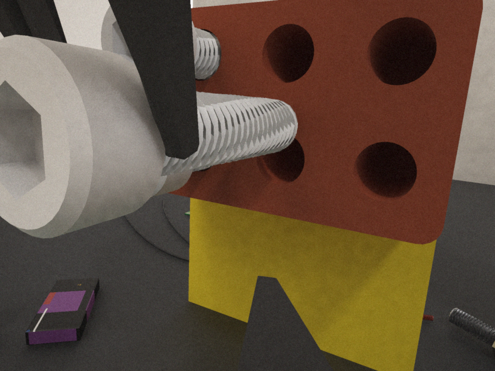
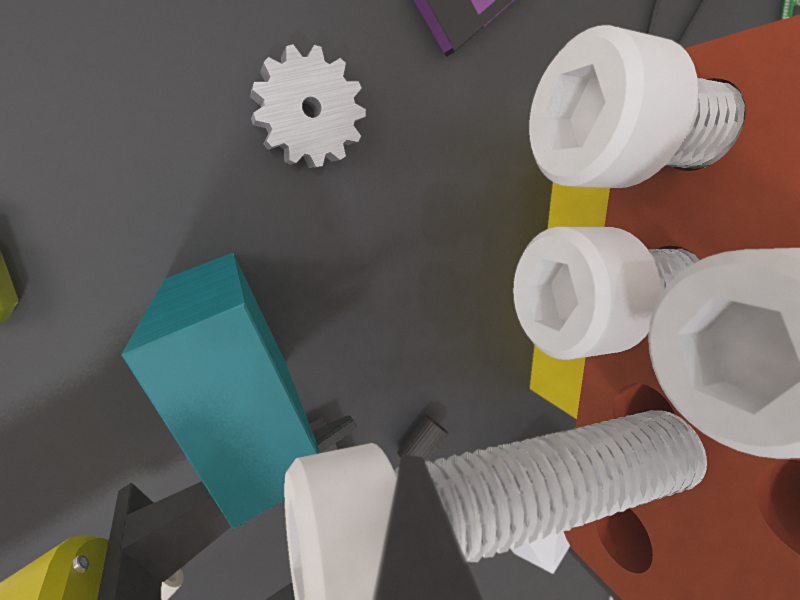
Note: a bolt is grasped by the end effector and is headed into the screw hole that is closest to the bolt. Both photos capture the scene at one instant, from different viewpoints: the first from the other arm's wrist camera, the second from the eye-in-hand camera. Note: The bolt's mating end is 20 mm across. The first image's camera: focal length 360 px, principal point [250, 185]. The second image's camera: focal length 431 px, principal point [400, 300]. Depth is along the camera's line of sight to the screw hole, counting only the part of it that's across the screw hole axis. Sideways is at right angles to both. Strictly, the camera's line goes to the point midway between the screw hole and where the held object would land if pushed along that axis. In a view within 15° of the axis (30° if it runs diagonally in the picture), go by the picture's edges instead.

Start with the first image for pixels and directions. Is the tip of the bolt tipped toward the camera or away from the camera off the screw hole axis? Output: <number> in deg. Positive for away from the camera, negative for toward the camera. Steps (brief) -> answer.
If it were straight, the bolt would be seen about 25° from end-on
It's seen about 25° from end-on
Its tail end leans 25 - 25 = 0°
So: 0

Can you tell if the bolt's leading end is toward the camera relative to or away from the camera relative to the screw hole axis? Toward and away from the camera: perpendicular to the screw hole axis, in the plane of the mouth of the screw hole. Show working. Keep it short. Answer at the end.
The first image: tip at [274, 125], screw hole at [279, 158]
The second image: tip at [669, 448], screw hole at [643, 419]
Let g be the gap along the axis, d the offset away from the first image's camera, and s the offset downward in the first image
s ≈ -12.9 mm
In the first image it looks -1.0 mm out along the axis: 0.41 g + 0.9 d + 0.1 s = -1.0
In the second image it looks -3.2 mm out along the axis: 0.67 g - 0.31 d + 0.67 s = -3.2
Solving: g = 6.8 mm, d = -2.8 mm
So: toward

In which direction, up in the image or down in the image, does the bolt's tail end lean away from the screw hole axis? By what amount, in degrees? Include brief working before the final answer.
Tip at [274, 125]
50 mm back along its center line: [193, 130]
If it were straight, that would be at [193, 130]
The difference has a component of 0.0 px down in the image
At about 3.94 px/mm, that's 0.0 / 3.94 = 0.0 mm
Its tail end leans asin(0.0 / 50) = 0° that way
So: 0°

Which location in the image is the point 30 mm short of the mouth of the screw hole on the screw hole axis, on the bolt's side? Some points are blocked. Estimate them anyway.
[243, 168]

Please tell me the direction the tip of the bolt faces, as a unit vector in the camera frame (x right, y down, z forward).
[0.47, -0.17, 0.87]

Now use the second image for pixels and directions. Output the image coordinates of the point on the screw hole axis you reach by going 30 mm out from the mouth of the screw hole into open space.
[562, 438]

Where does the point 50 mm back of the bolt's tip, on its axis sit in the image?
[508, 493]

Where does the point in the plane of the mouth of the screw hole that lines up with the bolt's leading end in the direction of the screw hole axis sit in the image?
[687, 443]

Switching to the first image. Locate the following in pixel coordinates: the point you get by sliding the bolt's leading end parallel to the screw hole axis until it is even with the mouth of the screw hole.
[281, 125]

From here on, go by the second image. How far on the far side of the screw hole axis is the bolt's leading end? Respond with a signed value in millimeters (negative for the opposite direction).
-10.2

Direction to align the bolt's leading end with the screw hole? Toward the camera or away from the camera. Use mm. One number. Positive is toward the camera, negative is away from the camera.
-10.2
